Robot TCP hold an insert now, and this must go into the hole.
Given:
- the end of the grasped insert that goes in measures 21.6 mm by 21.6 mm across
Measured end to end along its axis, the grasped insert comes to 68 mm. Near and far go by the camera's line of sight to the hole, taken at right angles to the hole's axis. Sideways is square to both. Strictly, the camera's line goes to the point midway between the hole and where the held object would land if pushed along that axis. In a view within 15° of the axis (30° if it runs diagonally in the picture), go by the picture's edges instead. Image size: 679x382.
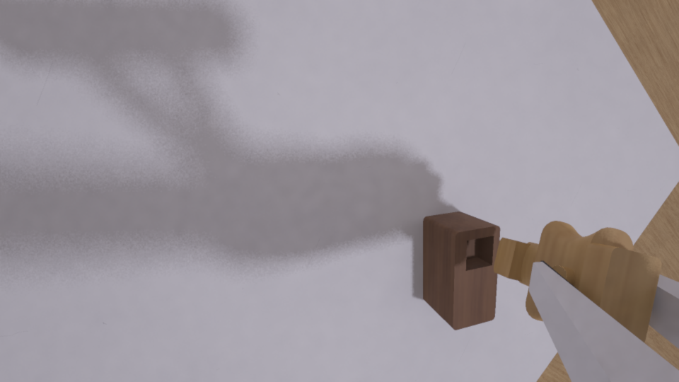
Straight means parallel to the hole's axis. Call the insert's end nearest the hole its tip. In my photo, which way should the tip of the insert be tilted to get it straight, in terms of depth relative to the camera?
Toward the camera

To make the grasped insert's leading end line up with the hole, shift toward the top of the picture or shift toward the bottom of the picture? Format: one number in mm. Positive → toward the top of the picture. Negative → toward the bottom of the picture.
-6.4

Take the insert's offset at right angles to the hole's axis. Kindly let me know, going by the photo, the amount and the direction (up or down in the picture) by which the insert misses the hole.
Up, 6.4 mm

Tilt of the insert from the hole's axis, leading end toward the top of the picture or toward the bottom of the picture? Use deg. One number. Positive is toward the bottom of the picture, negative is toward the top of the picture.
5

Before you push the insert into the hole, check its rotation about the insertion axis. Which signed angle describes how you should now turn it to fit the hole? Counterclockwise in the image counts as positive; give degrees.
+20°

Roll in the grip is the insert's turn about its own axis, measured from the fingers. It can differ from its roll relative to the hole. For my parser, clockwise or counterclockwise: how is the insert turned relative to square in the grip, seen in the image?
clockwise

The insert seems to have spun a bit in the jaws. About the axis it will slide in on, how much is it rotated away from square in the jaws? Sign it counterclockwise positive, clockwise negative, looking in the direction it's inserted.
-19°

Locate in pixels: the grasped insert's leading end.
(508,256)

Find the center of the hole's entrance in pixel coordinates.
(479,253)

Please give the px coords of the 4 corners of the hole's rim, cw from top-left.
(466,240), (493,235), (492,265), (465,270)

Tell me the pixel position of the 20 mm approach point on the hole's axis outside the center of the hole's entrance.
(503,265)

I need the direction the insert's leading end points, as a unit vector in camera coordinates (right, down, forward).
[-0.12, 0.00, 0.99]

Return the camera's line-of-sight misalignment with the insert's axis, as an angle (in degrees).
38

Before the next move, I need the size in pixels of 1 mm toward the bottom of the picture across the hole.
1.5

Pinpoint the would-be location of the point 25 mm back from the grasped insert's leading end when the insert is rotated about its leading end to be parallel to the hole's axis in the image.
(546,275)

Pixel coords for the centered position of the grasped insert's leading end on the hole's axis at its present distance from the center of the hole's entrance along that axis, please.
(502,265)

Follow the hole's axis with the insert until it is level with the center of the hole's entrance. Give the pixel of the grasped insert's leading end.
(486,245)
